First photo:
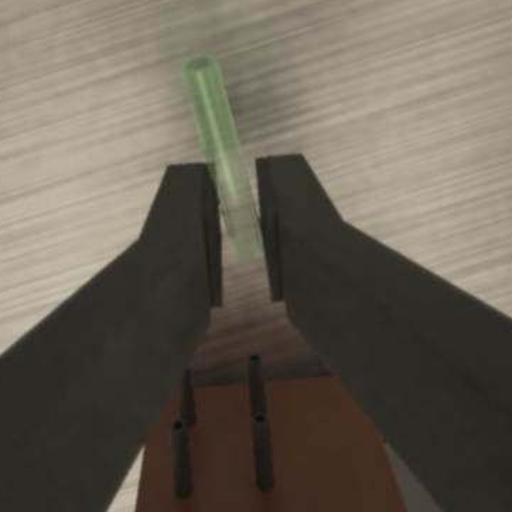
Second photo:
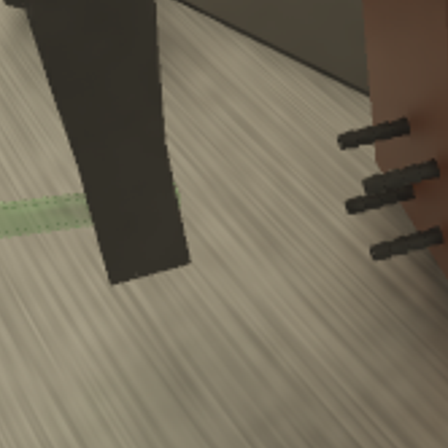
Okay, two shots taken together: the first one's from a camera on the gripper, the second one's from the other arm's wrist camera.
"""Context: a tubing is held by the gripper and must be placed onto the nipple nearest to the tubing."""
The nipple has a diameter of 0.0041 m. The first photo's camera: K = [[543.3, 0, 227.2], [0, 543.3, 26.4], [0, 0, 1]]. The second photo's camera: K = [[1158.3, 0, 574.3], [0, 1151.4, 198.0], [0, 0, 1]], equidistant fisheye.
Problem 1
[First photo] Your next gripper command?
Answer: Tilt the tubing's tail end 9° right and 15° to the far side, pivoting on its leading end. Shift the tubing 1 mm left and 4 mm to the near side. Then push it straight on.
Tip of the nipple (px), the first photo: [260, 418]
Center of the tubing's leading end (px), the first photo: [249, 248]
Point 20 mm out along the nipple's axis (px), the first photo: [252, 329]
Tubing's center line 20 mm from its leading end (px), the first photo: [227, 169]
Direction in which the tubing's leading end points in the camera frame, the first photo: [0.22, 0.90, 0.38]
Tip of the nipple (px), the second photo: [339, 142]
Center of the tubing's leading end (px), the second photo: [175, 197]
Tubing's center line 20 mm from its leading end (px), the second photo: [81, 210]
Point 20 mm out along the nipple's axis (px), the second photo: [245, 166]
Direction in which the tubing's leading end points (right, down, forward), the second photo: [0.78, -0.12, 0.62]
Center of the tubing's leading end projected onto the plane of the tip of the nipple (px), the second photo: [339, 155]
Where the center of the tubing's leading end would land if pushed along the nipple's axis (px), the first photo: [262, 403]
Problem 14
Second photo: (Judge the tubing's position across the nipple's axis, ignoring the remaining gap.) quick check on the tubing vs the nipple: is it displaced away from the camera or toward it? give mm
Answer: away from the camera, 3 mm
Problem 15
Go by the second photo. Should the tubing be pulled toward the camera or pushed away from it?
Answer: pulled
